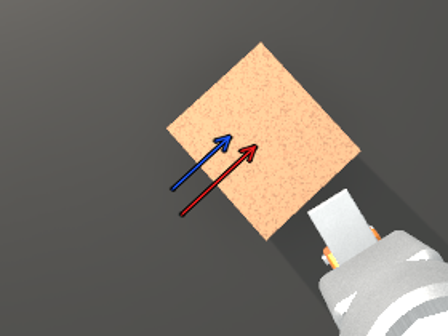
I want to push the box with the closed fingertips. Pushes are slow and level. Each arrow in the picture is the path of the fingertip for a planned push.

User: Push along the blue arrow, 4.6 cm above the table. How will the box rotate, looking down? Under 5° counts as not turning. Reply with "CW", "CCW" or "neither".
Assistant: CW
